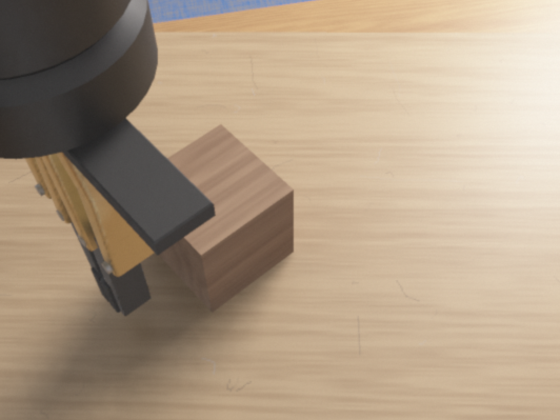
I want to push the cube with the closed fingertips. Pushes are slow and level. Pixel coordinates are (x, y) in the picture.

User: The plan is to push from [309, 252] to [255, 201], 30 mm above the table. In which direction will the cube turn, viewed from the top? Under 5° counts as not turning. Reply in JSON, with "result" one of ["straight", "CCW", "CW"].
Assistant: {"result": "CCW"}
